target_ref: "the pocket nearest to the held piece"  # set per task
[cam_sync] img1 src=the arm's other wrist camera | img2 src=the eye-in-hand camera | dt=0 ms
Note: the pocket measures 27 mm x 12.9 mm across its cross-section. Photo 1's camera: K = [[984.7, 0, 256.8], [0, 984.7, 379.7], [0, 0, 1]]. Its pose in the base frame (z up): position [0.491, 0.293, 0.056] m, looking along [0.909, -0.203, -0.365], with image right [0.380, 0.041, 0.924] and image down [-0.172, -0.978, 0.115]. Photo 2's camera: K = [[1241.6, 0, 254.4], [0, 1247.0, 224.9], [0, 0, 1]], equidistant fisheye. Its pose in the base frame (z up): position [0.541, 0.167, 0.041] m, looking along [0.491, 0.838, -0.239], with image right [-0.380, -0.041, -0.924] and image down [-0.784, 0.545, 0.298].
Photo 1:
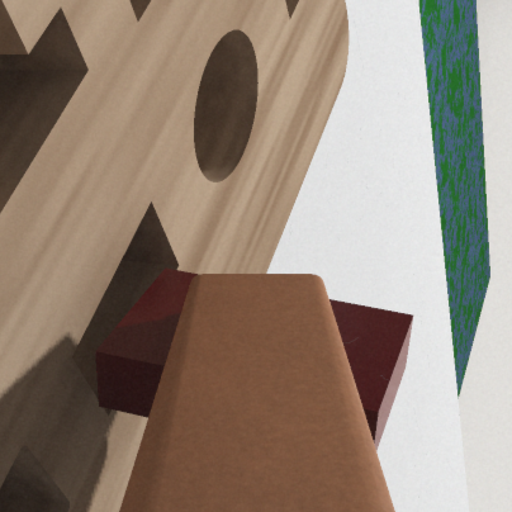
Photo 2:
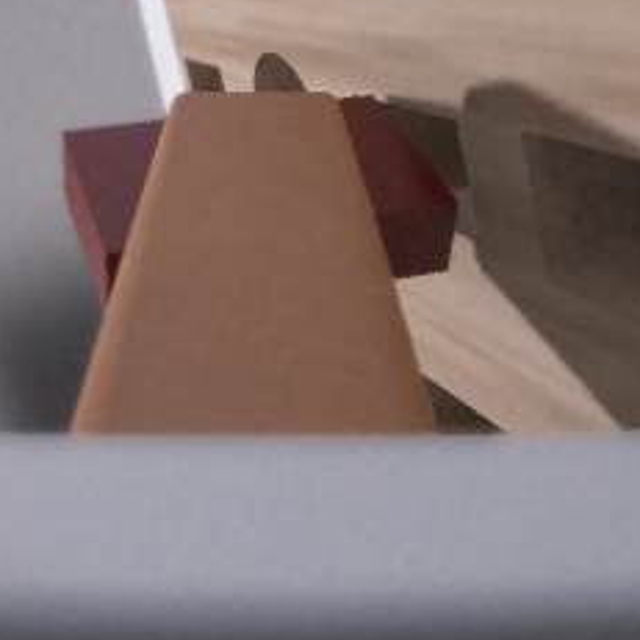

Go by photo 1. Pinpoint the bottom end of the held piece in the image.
(133,333)
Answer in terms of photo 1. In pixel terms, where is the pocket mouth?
(130,306)
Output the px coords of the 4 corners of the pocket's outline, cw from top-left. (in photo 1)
(151,201), (179,265), (108,416), (71,357)
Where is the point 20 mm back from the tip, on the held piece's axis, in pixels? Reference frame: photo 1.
(280,364)
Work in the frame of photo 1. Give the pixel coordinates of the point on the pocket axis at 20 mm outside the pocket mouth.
(268,320)
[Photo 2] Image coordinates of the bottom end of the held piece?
(408,178)
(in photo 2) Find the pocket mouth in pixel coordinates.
(411,162)
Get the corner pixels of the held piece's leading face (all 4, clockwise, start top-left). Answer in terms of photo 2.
(372,94), (459,201), (448,271), (366,158)
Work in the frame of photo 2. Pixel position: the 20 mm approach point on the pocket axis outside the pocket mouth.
(241,217)
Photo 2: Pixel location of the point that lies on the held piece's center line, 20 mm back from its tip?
(225,203)
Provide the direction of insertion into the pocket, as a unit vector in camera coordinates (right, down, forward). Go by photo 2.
[0.92, -0.30, 0.24]
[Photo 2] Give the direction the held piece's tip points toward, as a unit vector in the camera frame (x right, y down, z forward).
[0.95, -0.14, 0.27]
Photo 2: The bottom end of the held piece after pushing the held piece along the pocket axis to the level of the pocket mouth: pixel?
(429,171)
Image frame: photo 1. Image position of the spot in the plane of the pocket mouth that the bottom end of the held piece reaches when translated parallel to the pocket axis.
(116,331)
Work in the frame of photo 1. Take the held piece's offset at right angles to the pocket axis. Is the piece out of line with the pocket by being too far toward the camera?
Yes
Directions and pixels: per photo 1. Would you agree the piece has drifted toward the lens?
Yes
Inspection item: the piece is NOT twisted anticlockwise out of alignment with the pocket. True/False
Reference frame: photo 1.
True
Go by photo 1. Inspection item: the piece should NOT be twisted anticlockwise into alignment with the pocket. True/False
False
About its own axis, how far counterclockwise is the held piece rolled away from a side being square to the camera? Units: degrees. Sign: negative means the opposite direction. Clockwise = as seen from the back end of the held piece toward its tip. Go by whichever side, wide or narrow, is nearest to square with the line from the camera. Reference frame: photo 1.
35
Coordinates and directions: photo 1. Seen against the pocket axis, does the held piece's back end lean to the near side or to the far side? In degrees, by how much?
8° to the far side
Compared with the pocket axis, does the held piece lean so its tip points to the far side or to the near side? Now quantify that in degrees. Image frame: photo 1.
8° to the near side
